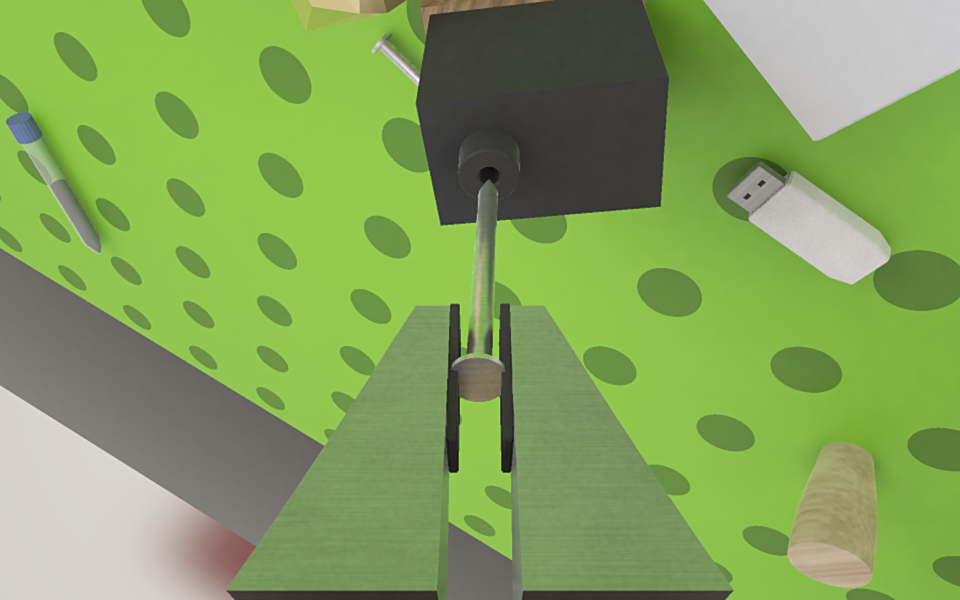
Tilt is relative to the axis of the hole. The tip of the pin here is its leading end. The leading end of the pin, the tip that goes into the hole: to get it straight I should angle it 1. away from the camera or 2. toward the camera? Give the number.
2

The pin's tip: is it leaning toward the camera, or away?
away

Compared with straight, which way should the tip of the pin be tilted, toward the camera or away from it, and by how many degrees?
Toward the camera, 8.3°
